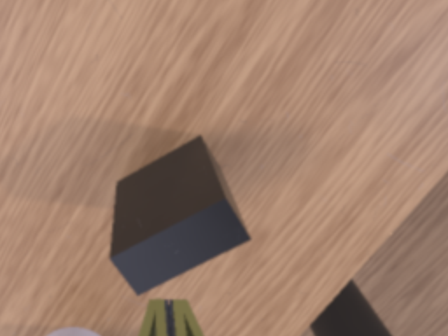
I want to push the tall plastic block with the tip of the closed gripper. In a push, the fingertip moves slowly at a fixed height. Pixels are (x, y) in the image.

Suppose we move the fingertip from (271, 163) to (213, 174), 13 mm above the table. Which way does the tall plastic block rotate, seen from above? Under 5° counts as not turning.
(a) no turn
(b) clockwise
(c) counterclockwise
a

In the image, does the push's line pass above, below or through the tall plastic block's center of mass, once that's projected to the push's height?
Through it

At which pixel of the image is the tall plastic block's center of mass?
(172, 205)

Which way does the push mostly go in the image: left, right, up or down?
left
